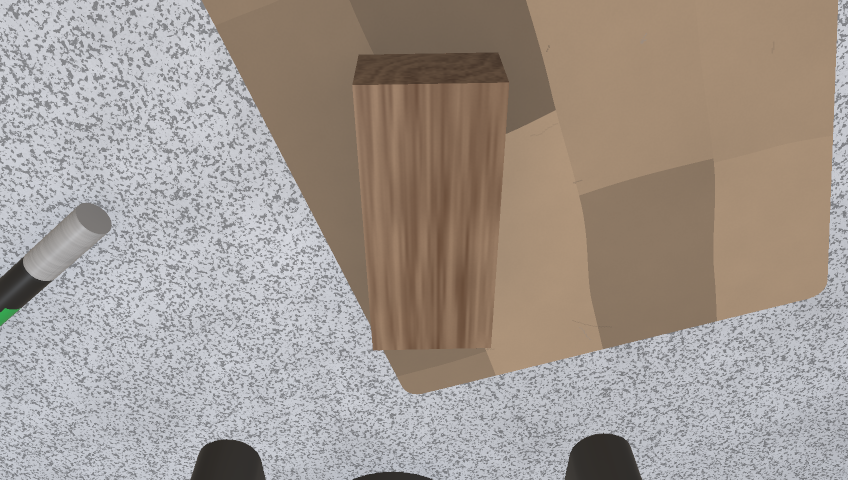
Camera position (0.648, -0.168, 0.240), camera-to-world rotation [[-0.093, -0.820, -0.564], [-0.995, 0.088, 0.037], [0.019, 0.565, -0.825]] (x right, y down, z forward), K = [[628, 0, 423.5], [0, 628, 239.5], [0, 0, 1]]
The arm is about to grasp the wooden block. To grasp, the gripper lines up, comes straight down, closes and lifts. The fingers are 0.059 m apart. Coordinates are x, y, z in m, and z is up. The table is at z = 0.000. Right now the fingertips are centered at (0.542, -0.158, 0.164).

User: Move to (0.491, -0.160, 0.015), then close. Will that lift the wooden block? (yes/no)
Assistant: yes

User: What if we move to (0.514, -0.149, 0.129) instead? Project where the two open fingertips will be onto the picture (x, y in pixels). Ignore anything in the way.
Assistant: (282, 423) and (503, 420)

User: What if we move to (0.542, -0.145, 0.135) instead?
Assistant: (232, 364) and (483, 360)

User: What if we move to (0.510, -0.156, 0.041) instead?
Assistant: (338, 243) and (491, 242)

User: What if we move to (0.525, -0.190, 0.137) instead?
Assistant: (430, 406) and (671, 402)

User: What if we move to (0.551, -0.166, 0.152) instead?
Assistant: (302, 385) and (592, 380)
